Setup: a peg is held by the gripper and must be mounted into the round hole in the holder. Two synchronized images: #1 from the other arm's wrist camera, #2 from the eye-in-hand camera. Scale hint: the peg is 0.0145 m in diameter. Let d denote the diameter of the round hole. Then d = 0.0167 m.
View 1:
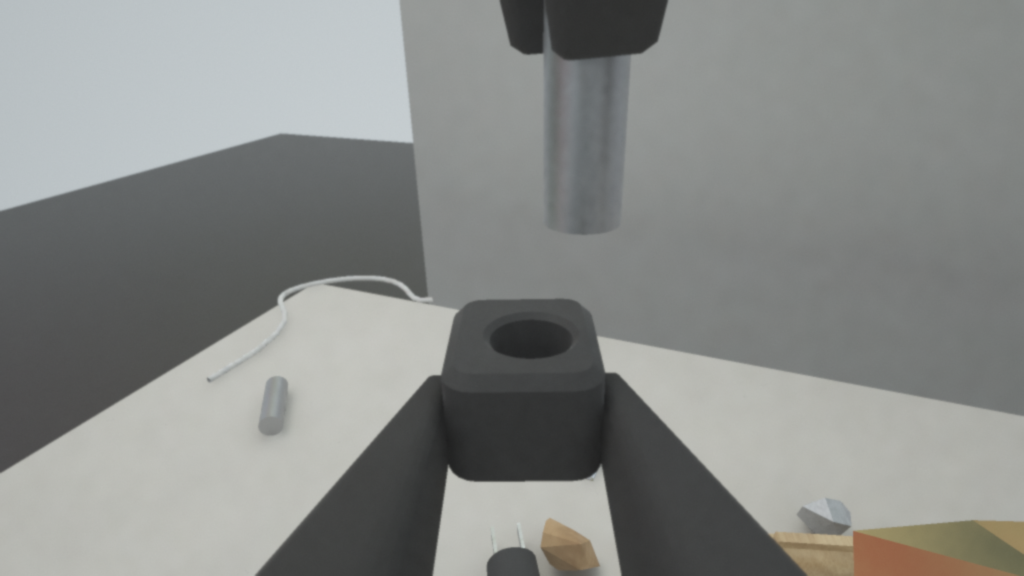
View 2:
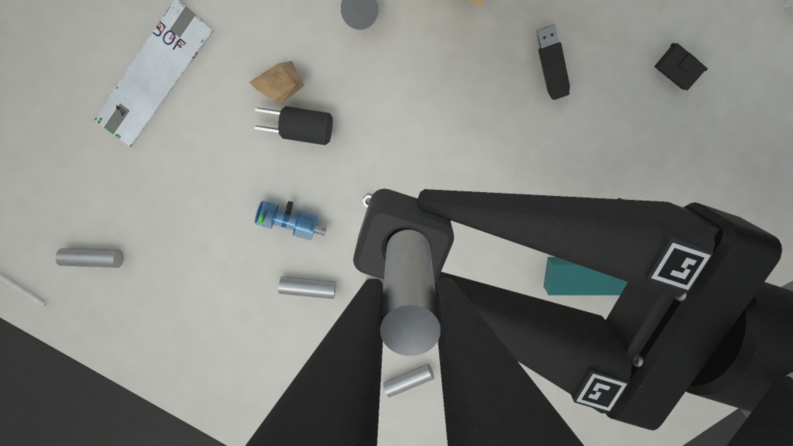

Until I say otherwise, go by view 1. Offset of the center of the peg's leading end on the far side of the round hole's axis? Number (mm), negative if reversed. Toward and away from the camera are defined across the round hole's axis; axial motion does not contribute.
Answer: 3.2

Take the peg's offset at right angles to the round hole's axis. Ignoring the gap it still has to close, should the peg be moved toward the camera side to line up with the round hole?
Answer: Yes
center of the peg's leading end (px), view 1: (581, 221)
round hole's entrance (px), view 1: (531, 333)
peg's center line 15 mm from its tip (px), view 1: (584, 140)
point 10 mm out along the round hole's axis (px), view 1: (530, 287)
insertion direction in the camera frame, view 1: [0.02, 0.91, 0.41]
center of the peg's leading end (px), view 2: (408, 250)
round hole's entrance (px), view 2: (406, 248)
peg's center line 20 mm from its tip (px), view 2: (409, 279)
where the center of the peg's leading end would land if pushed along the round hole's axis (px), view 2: (407, 224)
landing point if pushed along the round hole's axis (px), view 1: (579, 326)
